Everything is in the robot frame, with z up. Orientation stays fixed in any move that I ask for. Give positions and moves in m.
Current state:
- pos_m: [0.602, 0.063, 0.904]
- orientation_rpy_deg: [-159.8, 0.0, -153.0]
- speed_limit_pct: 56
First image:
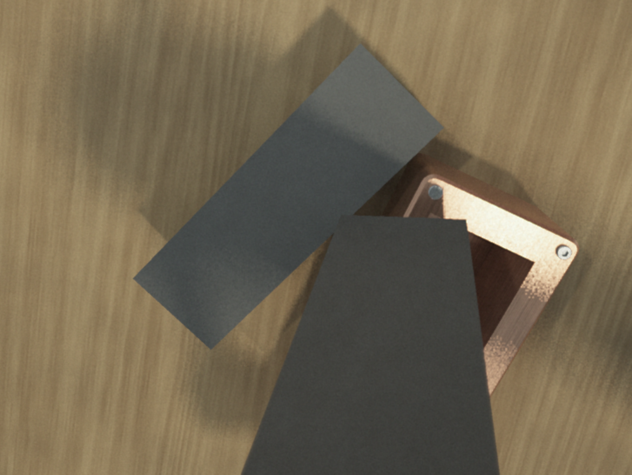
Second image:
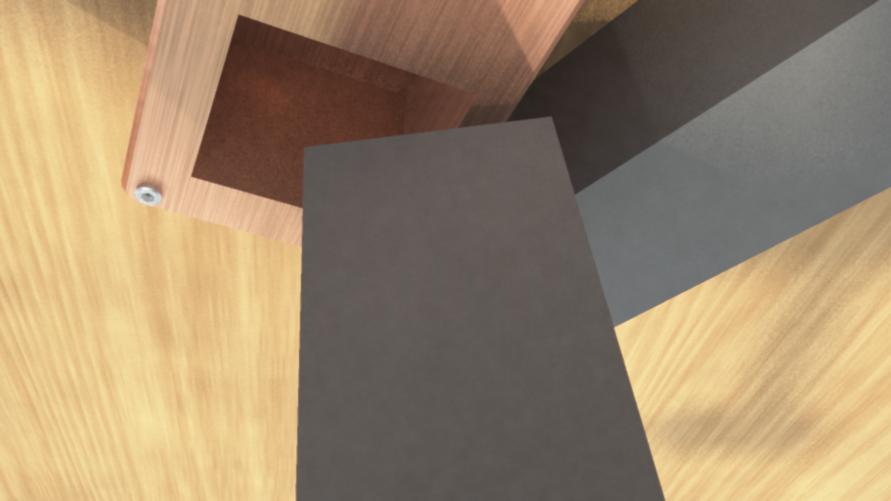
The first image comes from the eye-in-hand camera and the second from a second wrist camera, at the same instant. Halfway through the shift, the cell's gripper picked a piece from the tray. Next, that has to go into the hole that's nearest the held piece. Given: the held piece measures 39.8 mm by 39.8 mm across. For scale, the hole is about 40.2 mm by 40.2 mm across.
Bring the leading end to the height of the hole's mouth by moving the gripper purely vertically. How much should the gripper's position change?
[0.000, 0.000, -0.011]
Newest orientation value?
[-159.8, 0.0, -153.0]
